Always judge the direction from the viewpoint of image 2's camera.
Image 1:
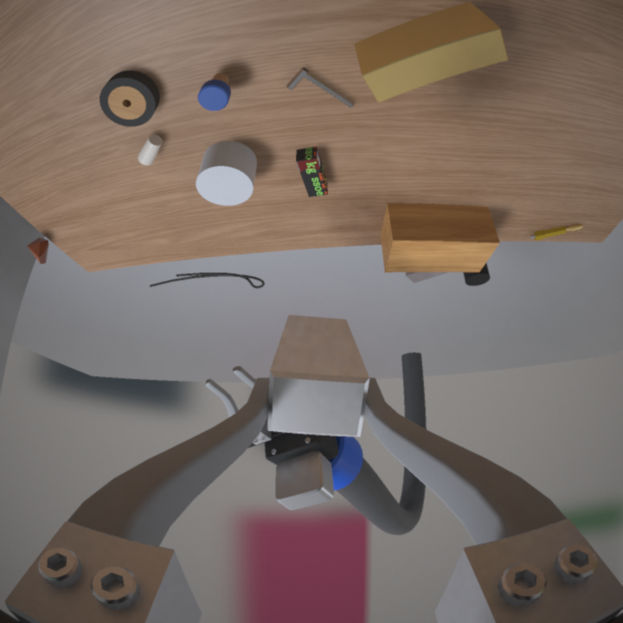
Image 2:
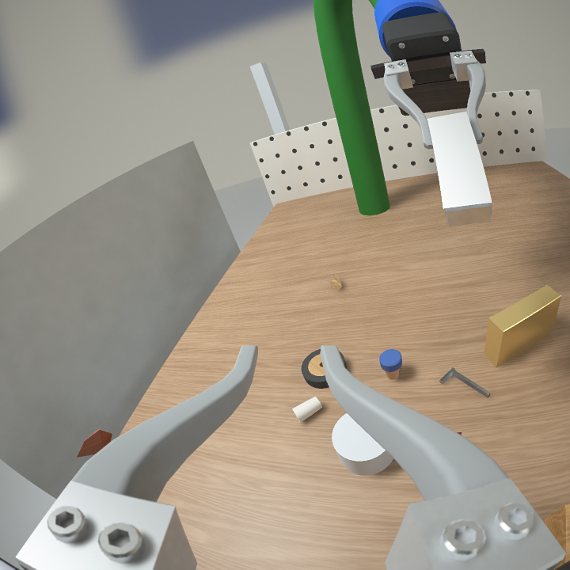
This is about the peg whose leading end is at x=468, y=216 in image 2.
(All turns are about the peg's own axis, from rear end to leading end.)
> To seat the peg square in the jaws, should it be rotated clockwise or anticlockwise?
Clockwise
